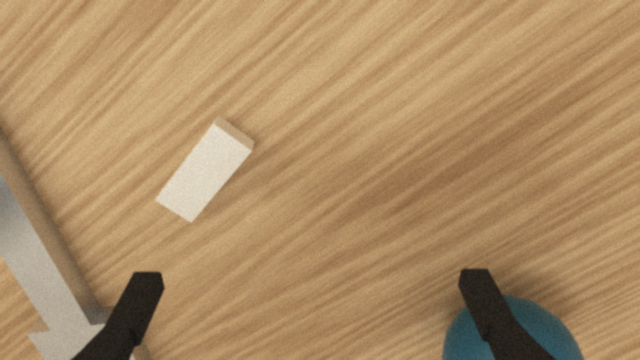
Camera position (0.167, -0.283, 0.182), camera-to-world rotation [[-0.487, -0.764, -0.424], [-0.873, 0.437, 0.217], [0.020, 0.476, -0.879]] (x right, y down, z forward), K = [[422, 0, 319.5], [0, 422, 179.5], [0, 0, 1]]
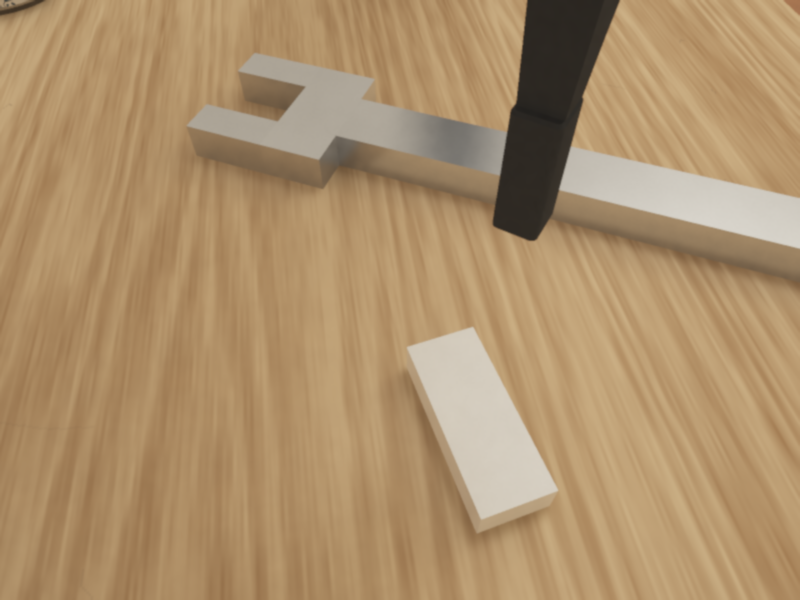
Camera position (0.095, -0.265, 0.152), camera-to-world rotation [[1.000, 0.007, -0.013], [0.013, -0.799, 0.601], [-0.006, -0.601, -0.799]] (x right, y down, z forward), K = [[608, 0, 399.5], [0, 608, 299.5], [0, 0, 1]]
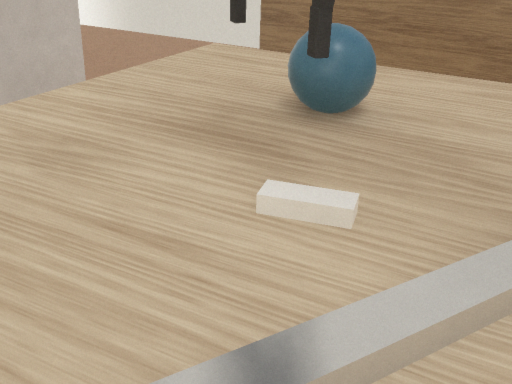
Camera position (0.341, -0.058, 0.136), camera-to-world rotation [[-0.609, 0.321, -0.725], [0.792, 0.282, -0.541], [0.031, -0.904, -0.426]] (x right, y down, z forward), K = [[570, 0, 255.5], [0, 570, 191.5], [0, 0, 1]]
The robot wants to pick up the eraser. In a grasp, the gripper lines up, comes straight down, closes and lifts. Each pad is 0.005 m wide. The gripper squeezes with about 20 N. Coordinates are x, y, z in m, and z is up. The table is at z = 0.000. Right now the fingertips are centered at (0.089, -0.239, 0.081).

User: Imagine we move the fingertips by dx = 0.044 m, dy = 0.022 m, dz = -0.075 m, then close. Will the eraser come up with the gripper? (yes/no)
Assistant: no
